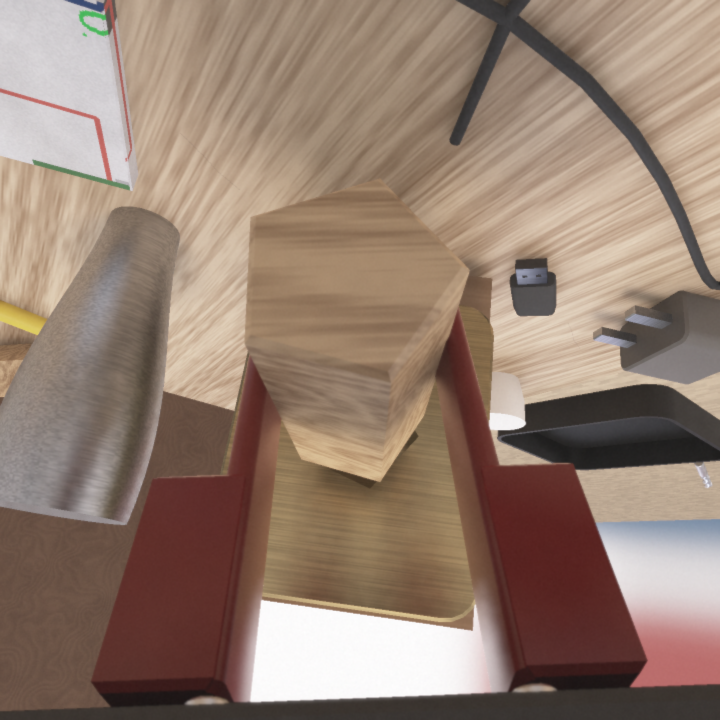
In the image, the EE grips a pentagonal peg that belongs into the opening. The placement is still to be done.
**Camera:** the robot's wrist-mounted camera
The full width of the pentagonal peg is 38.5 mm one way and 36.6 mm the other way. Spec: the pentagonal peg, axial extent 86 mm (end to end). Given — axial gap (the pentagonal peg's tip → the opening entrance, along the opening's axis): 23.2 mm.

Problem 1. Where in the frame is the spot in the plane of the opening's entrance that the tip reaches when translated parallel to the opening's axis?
[357, 438]
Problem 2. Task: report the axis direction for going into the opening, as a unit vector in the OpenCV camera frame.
[0.01, 0.38, 0.93]
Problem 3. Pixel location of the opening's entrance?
[358, 428]
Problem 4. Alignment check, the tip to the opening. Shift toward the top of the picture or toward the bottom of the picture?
up
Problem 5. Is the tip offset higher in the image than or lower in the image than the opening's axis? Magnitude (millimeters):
lower, 3.3 mm
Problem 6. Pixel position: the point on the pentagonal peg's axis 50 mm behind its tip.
[352, 355]
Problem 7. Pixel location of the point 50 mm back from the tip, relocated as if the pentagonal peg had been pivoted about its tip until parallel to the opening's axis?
[352, 355]
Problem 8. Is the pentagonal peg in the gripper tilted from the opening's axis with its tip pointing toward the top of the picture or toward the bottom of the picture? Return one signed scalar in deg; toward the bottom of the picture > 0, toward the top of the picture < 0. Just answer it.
0
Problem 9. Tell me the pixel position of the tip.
[356, 419]
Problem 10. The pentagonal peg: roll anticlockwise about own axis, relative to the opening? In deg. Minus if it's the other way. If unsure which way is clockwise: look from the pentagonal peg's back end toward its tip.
9
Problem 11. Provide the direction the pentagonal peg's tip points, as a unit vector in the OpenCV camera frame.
[0.01, 0.38, 0.93]
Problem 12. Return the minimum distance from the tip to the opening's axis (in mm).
3.3 mm
